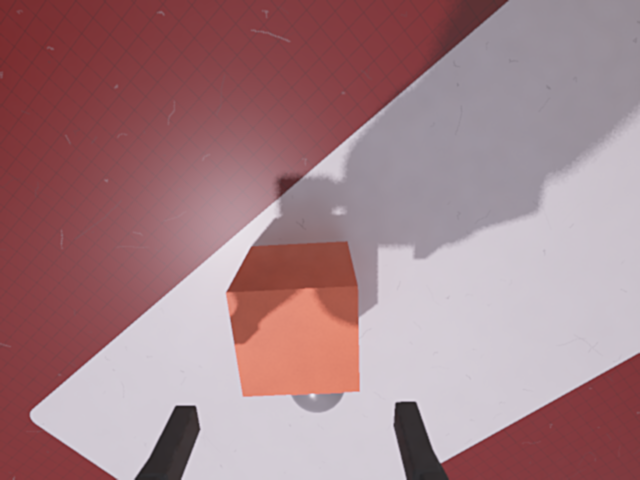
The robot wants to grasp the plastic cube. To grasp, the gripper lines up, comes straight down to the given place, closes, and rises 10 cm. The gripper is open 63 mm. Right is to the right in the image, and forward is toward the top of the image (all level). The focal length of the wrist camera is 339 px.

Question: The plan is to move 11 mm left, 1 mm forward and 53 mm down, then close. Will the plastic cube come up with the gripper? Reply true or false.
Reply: false

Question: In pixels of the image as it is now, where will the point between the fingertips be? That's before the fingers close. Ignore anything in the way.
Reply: (280, 321)

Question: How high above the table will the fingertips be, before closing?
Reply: 32 mm

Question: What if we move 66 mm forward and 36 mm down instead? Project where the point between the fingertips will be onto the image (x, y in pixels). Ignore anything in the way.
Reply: (298, 192)

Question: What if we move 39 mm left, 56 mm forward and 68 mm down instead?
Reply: (216, 200)
